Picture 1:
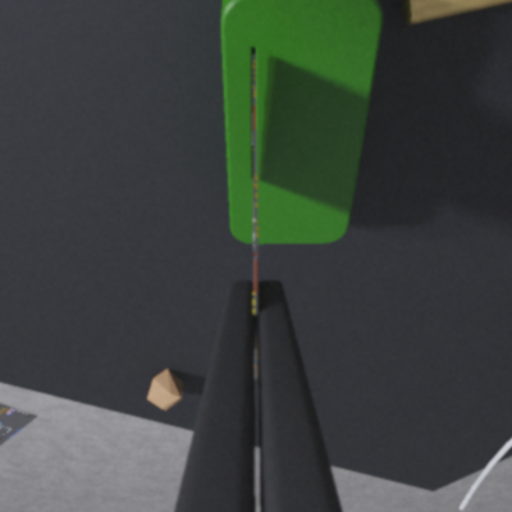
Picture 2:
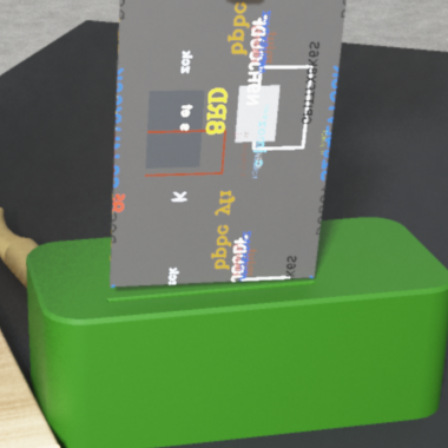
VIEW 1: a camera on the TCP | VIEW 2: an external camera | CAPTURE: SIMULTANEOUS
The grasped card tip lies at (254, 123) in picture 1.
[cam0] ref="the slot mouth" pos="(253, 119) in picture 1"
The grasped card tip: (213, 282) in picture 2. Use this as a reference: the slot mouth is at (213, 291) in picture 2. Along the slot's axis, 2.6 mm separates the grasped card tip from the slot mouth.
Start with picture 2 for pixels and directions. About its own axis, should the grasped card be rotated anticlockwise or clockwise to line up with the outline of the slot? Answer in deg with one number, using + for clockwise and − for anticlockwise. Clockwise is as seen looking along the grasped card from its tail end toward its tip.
0
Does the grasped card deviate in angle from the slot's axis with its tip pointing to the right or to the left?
left
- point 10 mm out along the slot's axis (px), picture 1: (254, 135)
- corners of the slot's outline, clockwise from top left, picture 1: (251, 50), (255, 50), (255, 176), (252, 176)
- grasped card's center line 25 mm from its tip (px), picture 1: (254, 168)
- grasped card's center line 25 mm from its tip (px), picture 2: (220, 190)
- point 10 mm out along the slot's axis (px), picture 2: (214, 255)
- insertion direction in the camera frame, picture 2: [0.00, 0.88, 0.47]
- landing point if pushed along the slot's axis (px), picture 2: (213, 291)
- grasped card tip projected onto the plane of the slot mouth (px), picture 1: (253, 119)
